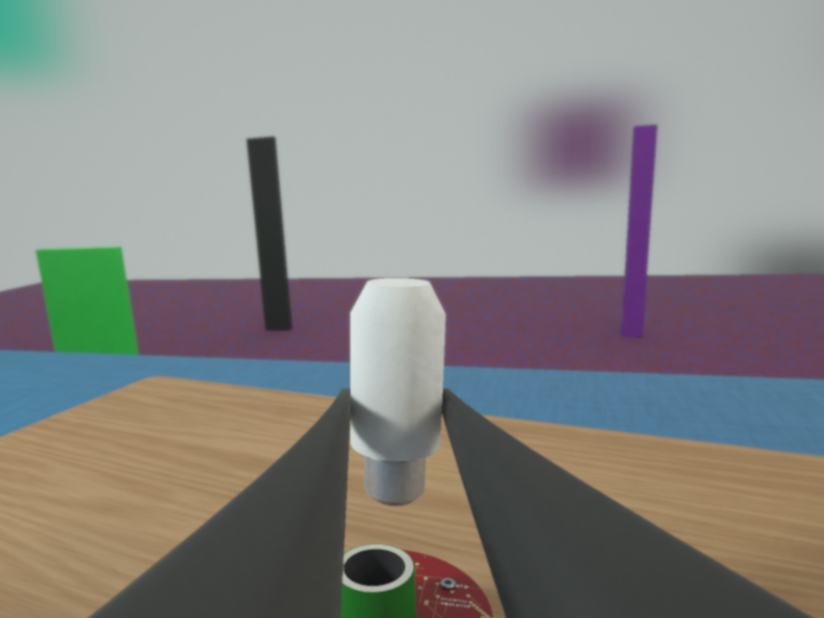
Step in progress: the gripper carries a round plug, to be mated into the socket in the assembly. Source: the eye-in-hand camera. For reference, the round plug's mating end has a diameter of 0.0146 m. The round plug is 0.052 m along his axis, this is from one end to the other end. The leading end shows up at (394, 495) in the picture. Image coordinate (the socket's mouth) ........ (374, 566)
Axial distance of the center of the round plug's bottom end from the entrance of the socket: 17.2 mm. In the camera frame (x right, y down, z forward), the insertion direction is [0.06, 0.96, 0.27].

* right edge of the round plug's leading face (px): (415, 496)
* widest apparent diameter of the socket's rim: 62 px
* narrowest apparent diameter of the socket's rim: 37 px
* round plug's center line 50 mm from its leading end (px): (398, 291)
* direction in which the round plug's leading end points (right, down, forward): [0.00, 0.97, 0.25]
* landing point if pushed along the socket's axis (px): (397, 557)
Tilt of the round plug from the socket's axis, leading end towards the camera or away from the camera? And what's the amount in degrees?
towards, 1°
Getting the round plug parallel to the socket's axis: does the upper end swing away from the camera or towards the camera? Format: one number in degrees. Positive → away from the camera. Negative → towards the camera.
-1
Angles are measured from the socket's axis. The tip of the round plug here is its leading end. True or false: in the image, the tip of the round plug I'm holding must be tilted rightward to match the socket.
True
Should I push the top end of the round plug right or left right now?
Left
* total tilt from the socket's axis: 4°
